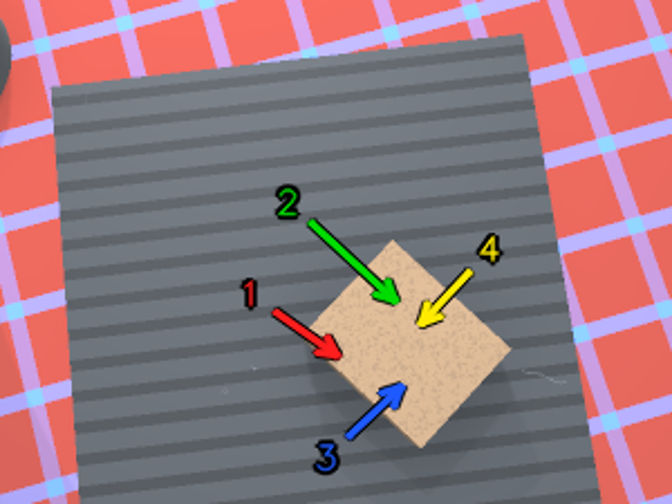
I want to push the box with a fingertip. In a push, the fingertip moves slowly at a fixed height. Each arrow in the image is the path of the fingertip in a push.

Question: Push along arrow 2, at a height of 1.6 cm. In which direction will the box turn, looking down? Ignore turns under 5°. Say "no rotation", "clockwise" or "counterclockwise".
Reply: clockwise
